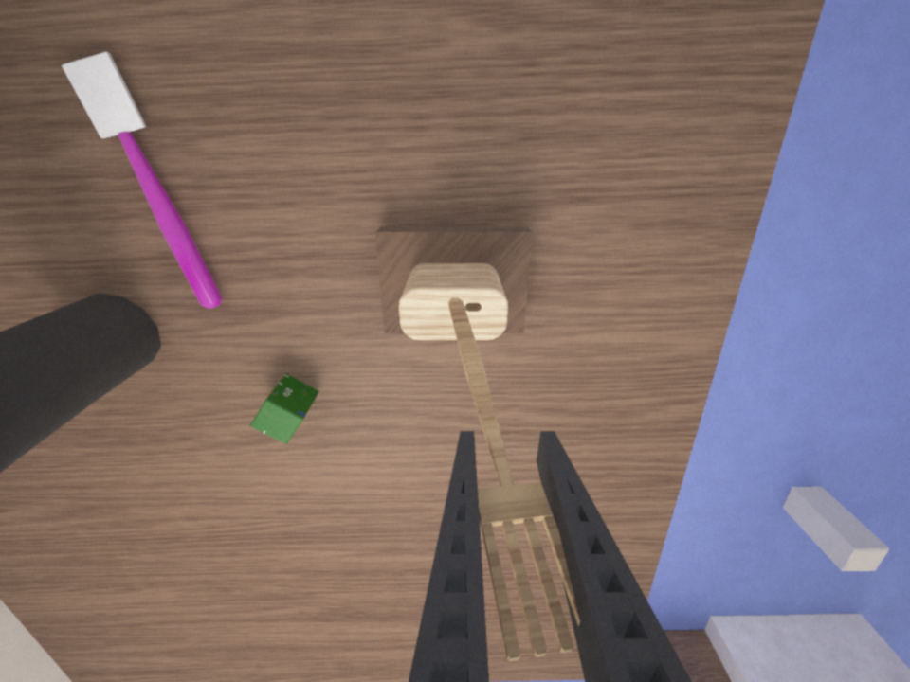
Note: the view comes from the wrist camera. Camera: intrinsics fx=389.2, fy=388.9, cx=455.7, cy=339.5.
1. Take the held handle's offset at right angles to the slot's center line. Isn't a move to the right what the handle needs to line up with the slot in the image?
Yes
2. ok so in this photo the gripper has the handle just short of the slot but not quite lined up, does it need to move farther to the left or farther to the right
farther to the right
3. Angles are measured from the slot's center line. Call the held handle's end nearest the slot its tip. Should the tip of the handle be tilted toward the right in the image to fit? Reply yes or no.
yes
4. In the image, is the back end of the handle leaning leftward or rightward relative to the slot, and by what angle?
Rightward, 7°
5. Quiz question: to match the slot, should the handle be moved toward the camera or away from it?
Away from it
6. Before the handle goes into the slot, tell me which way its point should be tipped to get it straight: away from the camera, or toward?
Away
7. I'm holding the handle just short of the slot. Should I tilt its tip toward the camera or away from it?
Away from the camera.
